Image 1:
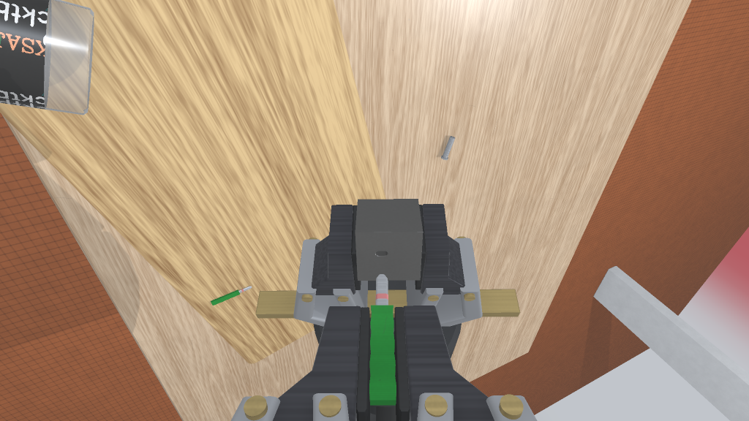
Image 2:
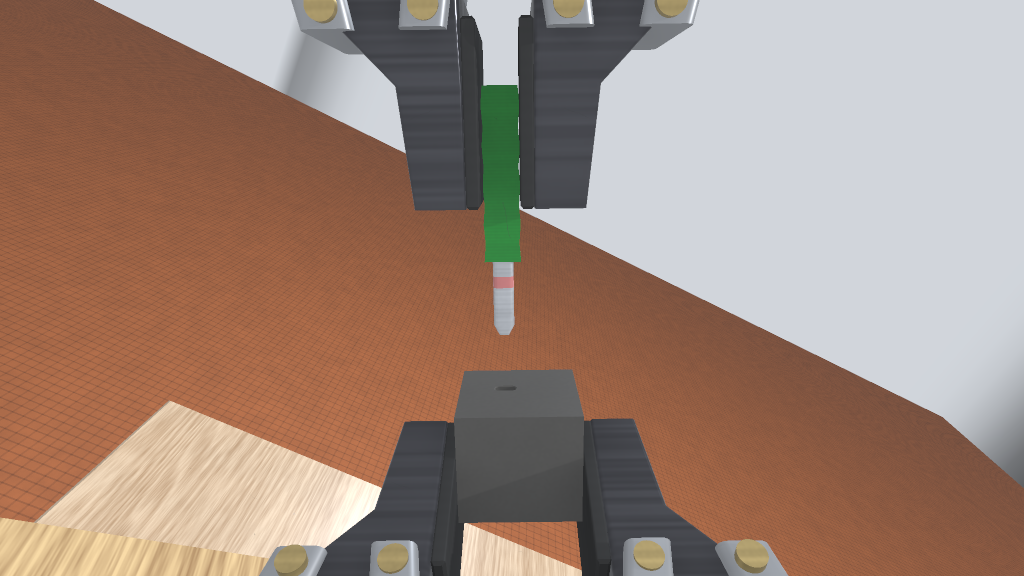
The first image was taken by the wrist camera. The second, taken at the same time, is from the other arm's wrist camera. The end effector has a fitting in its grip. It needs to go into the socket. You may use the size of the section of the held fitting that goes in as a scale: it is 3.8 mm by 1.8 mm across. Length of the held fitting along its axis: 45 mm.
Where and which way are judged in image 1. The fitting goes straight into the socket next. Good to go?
Yes. It's lined up and straight, so slide it straight in.

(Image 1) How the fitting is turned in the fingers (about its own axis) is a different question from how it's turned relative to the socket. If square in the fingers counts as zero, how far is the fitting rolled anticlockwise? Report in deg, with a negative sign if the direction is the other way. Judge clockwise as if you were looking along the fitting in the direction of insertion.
0.0
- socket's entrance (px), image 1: (381, 253)
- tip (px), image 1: (381, 275)
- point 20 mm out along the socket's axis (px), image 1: (382, 294)
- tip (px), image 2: (504, 334)
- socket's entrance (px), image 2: (505, 388)
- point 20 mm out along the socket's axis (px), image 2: (503, 289)
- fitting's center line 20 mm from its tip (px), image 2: (502, 230)
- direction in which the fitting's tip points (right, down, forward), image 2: [0.01, 0.97, 0.25]
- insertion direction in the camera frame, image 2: [0.01, 0.97, 0.25]
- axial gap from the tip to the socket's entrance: 11 mm
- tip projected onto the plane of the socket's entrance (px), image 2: (505, 388)
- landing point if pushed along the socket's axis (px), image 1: (381, 253)
